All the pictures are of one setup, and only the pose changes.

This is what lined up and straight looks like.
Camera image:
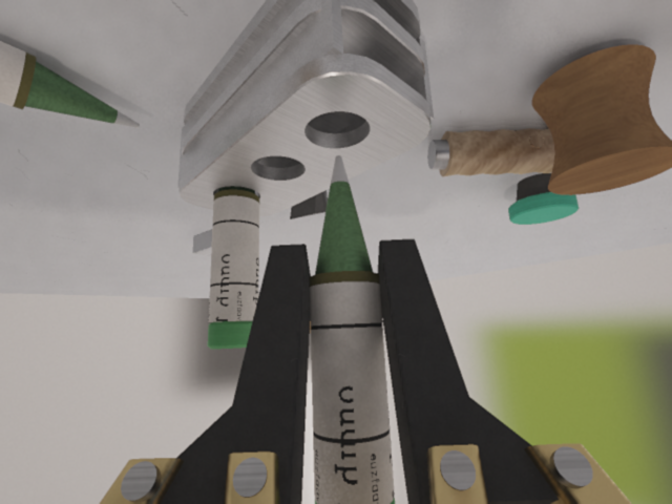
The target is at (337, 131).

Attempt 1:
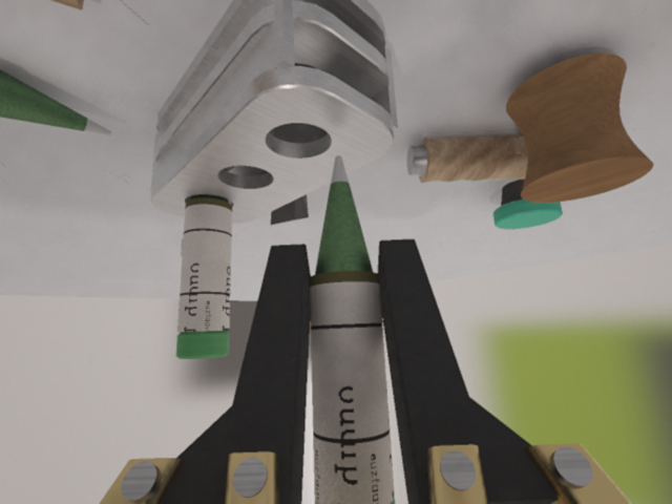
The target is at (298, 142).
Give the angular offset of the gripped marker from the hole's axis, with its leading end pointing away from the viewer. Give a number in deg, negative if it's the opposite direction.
0

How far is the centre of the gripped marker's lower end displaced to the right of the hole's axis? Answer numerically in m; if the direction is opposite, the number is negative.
0.011

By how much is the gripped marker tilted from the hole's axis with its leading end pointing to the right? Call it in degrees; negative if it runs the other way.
0
